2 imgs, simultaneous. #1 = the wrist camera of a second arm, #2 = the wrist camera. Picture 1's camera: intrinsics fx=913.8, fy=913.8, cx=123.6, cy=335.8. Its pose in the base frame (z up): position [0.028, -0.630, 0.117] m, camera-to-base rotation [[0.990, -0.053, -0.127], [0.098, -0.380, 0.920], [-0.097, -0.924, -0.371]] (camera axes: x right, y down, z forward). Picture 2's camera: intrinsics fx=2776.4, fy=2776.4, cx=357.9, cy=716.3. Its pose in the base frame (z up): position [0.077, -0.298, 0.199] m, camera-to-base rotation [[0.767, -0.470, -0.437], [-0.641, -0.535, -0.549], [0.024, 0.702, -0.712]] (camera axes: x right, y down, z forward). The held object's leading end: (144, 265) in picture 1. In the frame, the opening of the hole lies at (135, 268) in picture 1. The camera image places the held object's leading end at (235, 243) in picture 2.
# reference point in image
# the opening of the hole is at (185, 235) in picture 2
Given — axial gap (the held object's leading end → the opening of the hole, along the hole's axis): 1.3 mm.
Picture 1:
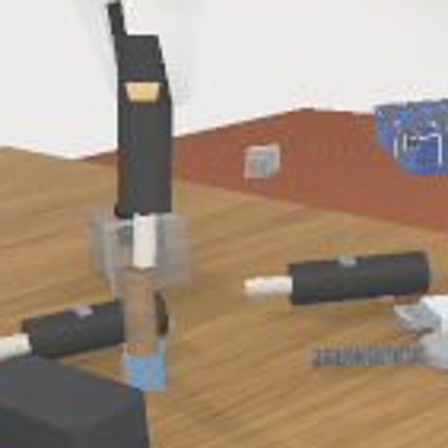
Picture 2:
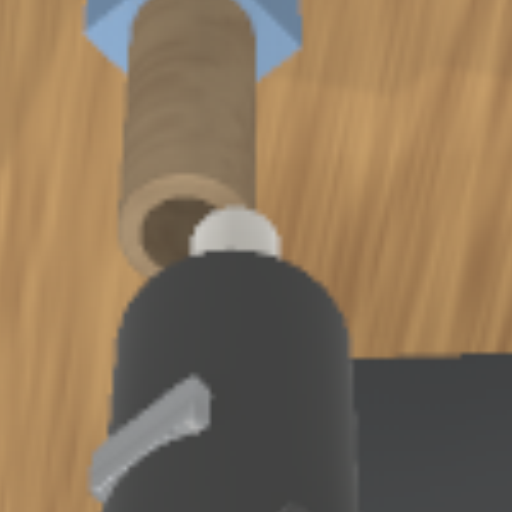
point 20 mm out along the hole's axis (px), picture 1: (128, 200)
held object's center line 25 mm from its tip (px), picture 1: (144, 177)
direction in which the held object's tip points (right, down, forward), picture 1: [0.00, 0.96, 0.29]
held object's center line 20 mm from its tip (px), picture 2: (233, 388)
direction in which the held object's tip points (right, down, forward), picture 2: [-0.03, -0.60, 0.80]
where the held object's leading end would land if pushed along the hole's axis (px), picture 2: (235, 232)
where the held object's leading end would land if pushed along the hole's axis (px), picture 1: (144, 269)
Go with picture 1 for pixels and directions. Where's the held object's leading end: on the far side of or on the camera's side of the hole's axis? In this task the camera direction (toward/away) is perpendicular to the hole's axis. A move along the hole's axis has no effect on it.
camera's side
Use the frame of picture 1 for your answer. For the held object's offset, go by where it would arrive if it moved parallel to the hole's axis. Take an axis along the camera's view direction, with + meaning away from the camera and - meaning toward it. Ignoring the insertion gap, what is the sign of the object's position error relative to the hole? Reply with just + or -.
-
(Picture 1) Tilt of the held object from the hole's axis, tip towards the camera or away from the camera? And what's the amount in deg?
5° towards
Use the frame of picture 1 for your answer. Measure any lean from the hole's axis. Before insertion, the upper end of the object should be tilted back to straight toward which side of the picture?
Left
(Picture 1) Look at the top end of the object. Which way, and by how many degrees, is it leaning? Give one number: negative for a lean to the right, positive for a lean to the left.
-6°
